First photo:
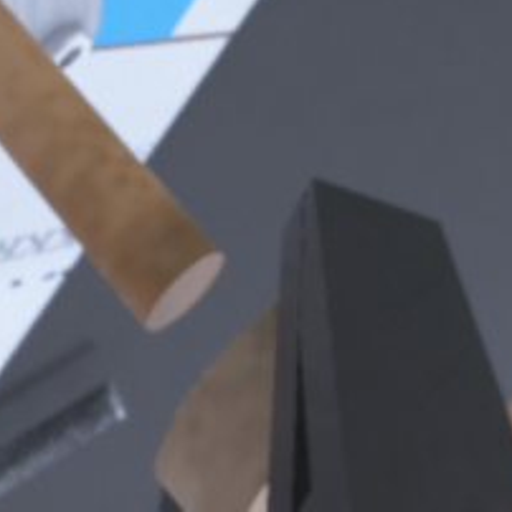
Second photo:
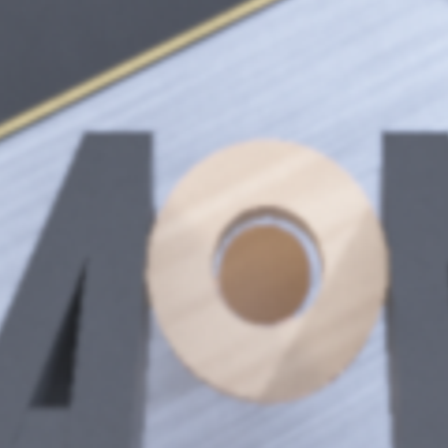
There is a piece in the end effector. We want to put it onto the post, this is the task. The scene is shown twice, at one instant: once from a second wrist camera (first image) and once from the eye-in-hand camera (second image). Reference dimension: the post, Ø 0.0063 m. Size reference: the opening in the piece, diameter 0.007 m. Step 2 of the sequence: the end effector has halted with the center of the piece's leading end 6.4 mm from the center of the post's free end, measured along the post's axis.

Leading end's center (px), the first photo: (244, 376)
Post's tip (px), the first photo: (185, 291)
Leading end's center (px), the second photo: (267, 277)
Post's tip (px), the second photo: (265, 273)
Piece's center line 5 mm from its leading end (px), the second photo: (267, 268)
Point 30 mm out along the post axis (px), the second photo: (297, 210)
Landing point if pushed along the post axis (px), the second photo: (261, 288)
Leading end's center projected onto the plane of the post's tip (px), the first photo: (177, 294)

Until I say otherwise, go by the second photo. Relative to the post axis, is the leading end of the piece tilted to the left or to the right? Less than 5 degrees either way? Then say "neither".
neither

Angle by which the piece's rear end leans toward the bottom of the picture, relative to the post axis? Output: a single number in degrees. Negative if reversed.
0

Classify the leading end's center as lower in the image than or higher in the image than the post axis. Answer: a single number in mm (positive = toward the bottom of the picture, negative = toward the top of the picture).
0.9

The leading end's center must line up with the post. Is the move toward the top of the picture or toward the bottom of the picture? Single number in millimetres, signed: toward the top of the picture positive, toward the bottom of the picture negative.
0.9
